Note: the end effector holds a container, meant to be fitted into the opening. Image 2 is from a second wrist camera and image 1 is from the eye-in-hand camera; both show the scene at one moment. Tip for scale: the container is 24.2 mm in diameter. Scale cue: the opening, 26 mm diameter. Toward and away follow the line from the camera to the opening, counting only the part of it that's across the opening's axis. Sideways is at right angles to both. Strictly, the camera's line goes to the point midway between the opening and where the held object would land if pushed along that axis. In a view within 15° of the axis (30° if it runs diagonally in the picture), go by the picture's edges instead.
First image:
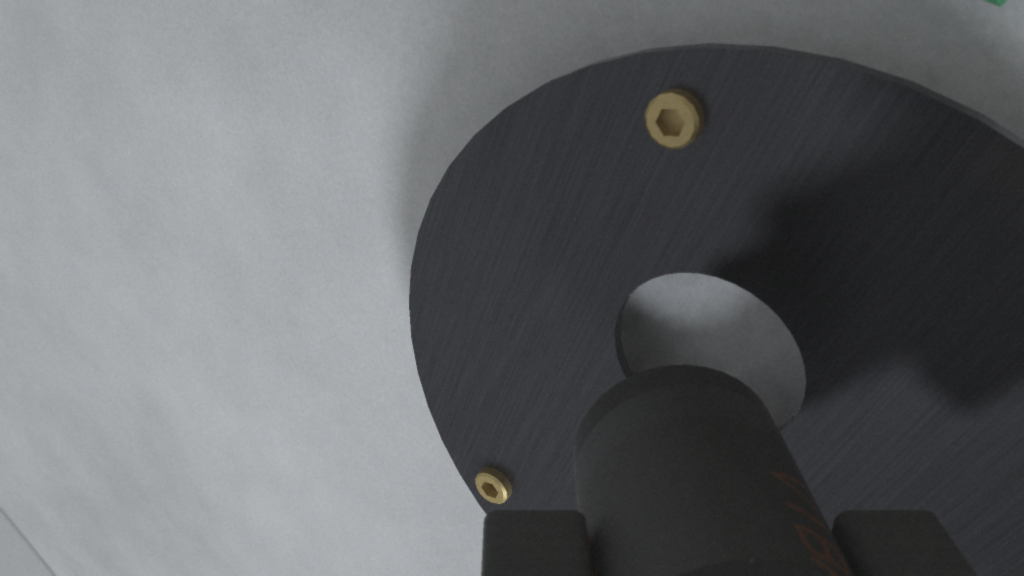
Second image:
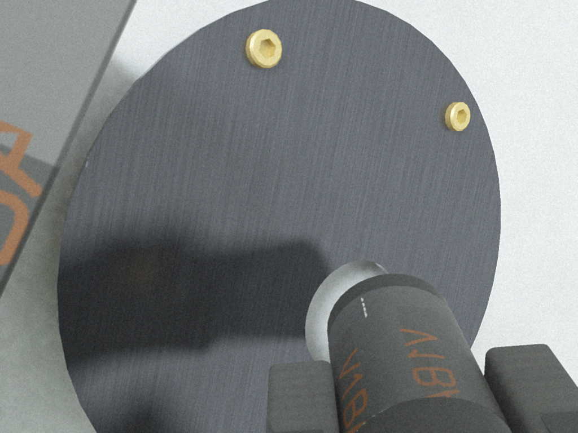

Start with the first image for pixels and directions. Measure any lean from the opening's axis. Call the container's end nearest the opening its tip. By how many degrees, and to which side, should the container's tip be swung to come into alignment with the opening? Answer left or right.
26.3 degrees, right
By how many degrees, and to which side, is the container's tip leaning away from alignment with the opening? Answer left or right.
26.3 degrees, left
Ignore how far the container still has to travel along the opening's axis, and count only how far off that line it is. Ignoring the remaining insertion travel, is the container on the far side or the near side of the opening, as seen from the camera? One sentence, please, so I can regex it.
It is on the far side.
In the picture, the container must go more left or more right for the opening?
More left
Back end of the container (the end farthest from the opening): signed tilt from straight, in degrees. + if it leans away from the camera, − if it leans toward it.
-22.0°
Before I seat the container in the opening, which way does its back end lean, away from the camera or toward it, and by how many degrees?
Toward the camera, by 22.0 degrees.
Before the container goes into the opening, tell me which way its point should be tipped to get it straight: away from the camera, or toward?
Toward
